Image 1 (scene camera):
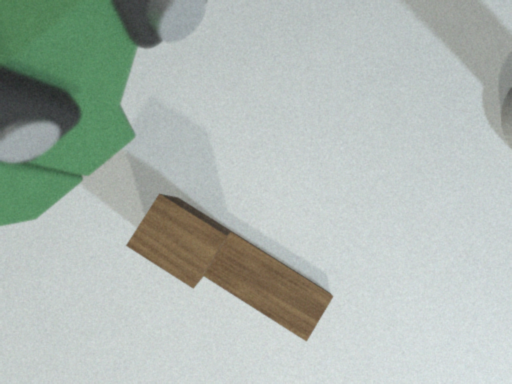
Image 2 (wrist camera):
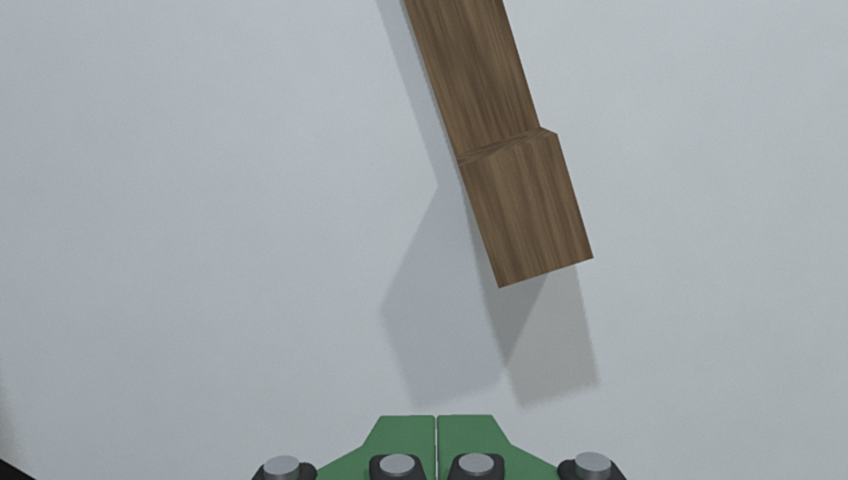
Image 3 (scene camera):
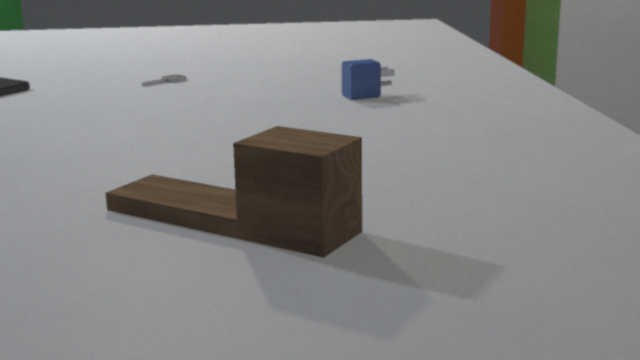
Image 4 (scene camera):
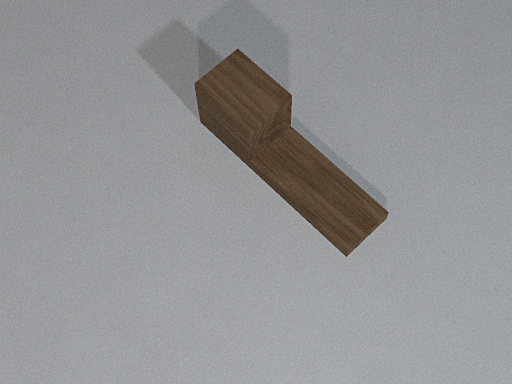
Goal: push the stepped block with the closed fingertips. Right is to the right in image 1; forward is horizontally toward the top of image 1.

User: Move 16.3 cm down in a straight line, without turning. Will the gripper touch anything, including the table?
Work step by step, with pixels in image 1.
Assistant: Path of the gripper's tip: (37, 119) to (209, 192)
Height above the table: 22.8 cm to 6.5 cm
Nothing is in the way.
Answer: No
